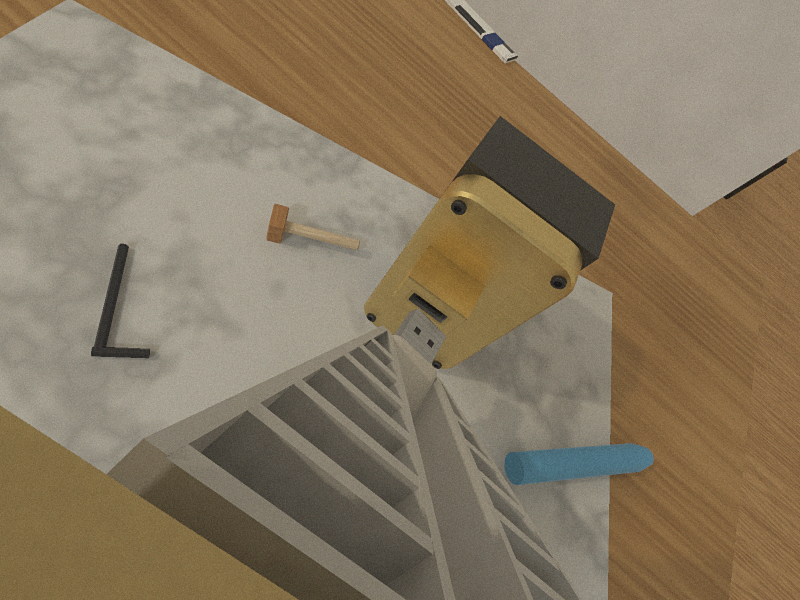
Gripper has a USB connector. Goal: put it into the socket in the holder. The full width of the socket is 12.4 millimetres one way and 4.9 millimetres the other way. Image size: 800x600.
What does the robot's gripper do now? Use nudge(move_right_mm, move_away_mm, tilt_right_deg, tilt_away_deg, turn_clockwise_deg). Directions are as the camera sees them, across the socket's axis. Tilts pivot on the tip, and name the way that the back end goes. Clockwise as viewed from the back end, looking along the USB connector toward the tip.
nudge(-2.4, 2.5, 0, 0, -15)
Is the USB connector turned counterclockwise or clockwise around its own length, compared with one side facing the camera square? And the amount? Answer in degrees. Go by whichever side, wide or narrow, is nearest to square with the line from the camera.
25 deg clockwise
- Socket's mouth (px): (427, 307)
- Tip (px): (427, 323)
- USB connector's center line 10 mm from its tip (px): (412, 350)
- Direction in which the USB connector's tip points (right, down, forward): [0.46, -0.69, 0.56]
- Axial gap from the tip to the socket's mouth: 6.4 mm
